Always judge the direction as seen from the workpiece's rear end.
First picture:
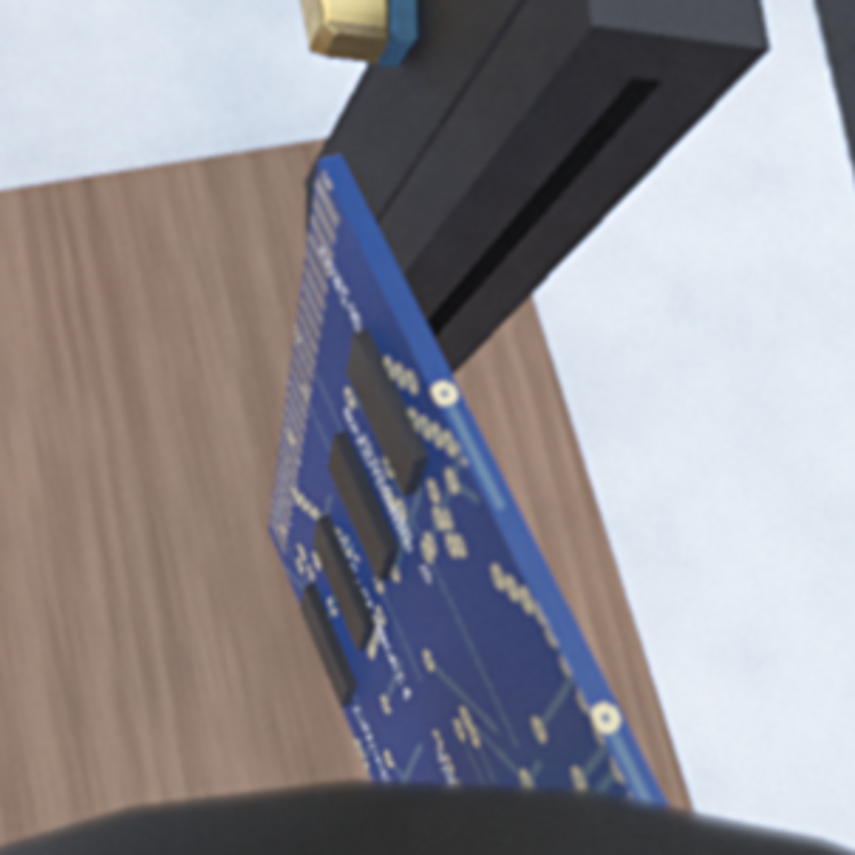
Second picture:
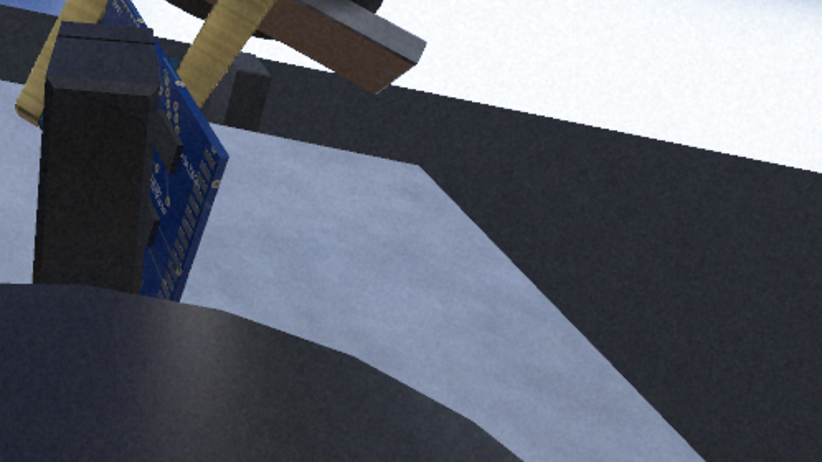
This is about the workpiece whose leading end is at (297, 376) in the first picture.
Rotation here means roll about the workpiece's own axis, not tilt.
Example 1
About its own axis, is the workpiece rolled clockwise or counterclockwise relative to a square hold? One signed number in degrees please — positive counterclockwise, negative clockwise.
-14
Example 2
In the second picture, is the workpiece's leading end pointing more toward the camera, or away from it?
toward
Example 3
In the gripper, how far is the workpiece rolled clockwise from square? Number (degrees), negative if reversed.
14
